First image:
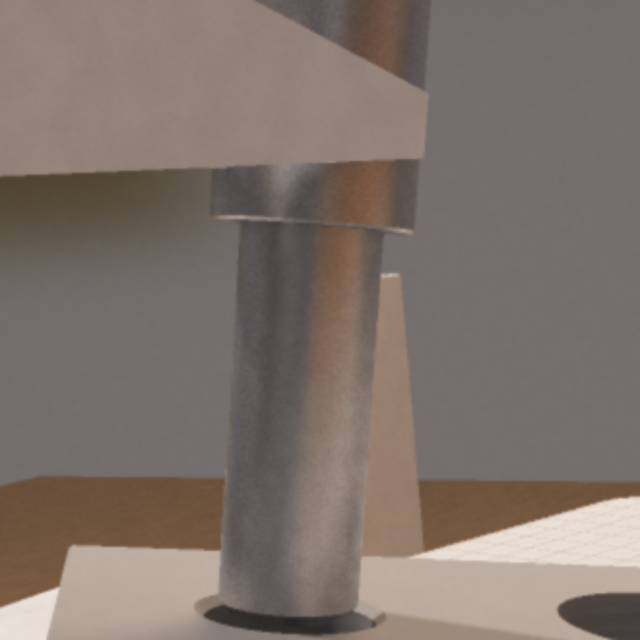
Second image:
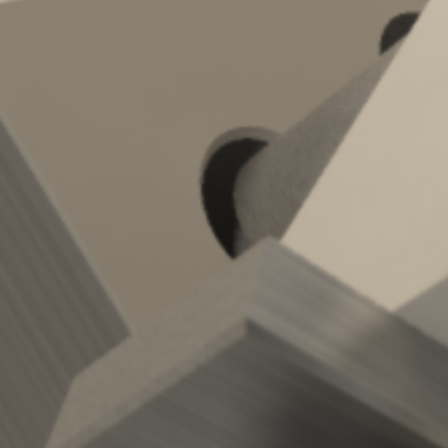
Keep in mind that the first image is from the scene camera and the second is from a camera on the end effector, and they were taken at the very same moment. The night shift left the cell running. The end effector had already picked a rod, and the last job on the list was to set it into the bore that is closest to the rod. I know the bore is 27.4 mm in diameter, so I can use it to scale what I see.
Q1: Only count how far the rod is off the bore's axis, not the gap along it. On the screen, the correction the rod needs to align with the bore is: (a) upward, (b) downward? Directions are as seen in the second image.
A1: (a) upward

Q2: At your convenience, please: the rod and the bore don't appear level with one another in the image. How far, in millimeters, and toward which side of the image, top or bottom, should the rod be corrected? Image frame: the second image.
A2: Toward the top, 2 mm

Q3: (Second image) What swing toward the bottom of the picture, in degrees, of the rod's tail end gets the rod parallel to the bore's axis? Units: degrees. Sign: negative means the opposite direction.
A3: 0

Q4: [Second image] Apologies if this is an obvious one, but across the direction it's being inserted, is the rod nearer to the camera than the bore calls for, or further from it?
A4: nearer

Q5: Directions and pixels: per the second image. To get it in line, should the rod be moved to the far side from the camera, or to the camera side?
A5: To the far side from the camera, 1 mm.

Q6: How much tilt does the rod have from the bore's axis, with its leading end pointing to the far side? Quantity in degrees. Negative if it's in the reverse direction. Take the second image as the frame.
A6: 0

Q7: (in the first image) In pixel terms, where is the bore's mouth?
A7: (290, 610)

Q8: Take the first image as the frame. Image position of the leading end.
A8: (287, 612)

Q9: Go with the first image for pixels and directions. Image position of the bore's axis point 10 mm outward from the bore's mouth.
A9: (294, 548)

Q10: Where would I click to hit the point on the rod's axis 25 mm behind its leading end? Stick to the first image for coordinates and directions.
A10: (297, 454)

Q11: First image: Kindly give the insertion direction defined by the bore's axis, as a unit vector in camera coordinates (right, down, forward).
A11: [-0.08, 0.99, 0.10]

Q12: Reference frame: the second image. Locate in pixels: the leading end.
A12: (281, 217)

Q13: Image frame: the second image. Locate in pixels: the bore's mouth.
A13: (275, 205)

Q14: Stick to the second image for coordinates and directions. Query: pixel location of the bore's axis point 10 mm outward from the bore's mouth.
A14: (313, 177)

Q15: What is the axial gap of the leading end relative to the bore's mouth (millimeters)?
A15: 0

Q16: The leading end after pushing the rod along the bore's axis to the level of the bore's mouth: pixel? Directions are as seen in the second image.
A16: (280, 218)

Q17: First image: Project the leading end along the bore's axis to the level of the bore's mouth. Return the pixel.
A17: (287, 614)

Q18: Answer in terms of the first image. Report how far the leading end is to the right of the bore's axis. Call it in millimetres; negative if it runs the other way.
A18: 0
